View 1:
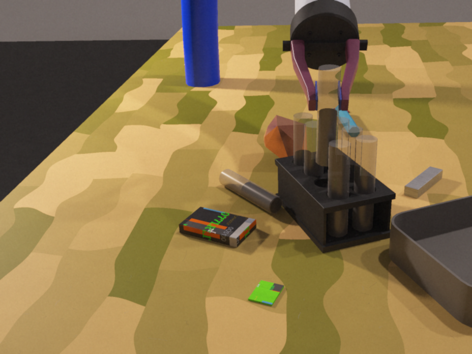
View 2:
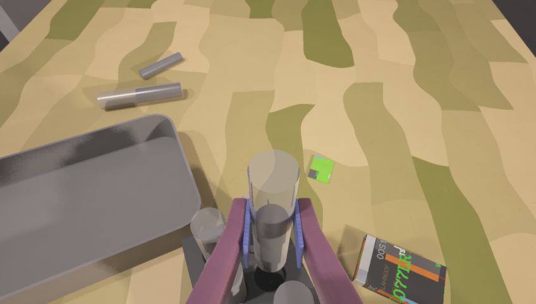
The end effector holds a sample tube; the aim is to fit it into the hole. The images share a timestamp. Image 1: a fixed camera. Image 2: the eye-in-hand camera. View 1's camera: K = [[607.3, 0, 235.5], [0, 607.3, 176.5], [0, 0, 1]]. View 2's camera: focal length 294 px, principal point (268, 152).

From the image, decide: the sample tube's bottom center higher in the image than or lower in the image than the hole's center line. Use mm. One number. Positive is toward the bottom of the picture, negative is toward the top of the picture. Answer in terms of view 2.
-5
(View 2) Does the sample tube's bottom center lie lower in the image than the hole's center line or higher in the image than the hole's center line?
Higher
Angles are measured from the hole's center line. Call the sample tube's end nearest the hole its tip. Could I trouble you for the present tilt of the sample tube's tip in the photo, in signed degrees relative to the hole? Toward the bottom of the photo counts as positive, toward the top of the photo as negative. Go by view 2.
+2°
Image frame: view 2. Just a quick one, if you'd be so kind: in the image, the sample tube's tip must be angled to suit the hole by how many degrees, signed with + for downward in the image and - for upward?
-2°
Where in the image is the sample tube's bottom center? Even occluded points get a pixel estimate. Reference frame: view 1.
(326, 162)
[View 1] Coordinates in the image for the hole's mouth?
(325, 182)
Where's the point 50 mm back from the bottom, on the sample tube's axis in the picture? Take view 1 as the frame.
(327, 118)
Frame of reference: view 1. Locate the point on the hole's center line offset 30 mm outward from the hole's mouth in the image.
(326, 157)
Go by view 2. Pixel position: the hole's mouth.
(269, 274)
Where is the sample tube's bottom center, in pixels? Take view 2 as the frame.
(270, 256)
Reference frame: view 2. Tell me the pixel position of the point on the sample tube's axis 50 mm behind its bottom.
(271, 225)
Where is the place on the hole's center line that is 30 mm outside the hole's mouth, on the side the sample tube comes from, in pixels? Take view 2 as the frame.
(270, 263)
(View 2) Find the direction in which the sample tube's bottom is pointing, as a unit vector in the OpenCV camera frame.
[-0.01, 0.62, 0.78]
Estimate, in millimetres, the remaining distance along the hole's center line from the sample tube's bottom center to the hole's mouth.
26 mm
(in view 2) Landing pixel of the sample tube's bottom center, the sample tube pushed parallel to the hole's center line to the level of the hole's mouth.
(269, 267)
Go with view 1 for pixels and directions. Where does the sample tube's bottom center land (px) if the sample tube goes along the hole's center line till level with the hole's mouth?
(325, 184)
